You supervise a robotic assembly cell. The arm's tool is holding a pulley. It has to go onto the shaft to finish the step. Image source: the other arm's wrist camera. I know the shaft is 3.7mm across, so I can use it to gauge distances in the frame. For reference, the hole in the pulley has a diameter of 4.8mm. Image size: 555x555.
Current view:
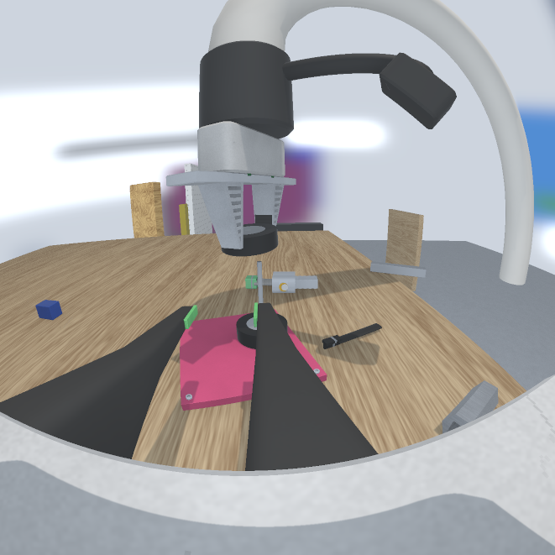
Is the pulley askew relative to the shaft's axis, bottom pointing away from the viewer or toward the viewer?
away
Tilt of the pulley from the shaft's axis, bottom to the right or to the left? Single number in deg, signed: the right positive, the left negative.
3
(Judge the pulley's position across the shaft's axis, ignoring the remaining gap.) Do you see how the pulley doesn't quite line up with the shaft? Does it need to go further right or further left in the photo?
It needs to go further right.
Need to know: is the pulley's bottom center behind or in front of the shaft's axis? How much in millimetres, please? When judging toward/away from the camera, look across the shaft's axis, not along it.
Hard to tell from this view: somewhere between 5.0 mm in front and 8.0 mm behind. I'd look again from closer, or from another side.
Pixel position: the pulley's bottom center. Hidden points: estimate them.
[249, 246]
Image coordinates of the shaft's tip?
[259, 261]
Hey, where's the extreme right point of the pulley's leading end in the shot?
[278, 244]
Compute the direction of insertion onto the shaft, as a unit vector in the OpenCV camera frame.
[0.03, 0.96, 0.28]
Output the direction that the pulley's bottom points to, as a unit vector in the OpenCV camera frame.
[0.08, 0.93, 0.37]
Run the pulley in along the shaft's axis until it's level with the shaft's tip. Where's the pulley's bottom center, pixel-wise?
[250, 262]
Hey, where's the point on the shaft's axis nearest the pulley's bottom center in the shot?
[258, 246]
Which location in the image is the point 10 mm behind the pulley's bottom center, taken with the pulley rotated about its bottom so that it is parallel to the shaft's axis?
[249, 233]
